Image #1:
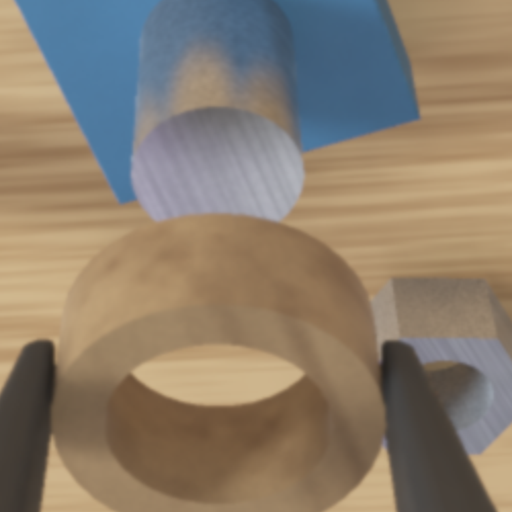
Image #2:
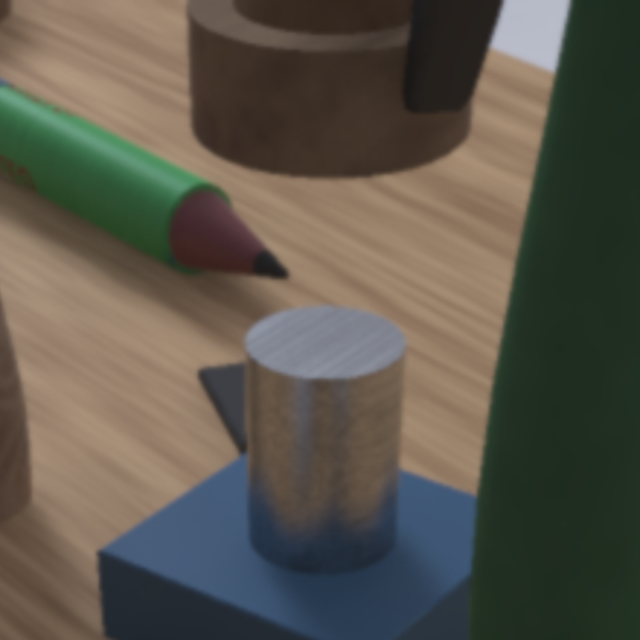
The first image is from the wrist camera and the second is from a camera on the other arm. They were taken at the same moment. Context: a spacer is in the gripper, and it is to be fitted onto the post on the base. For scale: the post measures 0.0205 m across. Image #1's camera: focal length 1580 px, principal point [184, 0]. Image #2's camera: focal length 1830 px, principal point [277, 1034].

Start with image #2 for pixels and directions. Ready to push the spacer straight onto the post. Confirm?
Yes. It's lined up and straight, so slide it straight on.
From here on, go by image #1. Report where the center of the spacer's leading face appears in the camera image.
[217, 330]
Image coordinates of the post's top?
[217, 175]
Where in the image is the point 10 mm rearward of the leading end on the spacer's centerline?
[217, 402]
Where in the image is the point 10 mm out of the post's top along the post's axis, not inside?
[217, 231]
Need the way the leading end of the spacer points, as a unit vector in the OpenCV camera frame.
[0.02, -0.54, 0.84]
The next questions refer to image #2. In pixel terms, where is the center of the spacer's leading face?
[330, 125]
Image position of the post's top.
[325, 341]
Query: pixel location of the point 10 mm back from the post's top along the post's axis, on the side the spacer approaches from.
[326, 262]
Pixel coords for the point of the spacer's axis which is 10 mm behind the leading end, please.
[332, 32]
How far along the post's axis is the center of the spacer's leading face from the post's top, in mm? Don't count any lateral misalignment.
26.0 mm
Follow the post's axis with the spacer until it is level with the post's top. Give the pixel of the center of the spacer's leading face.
[327, 340]
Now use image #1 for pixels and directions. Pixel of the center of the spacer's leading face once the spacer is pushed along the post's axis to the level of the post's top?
[217, 173]
